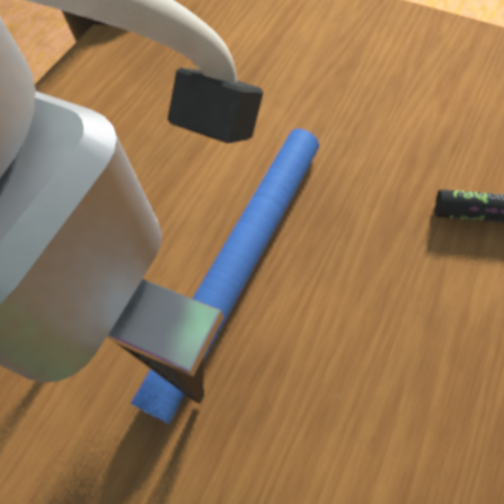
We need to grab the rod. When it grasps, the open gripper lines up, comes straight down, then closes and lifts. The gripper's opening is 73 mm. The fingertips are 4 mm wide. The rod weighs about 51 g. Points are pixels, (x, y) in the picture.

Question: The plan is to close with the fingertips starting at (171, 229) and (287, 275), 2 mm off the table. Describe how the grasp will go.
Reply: It's held firmly, and lifts cleanly.
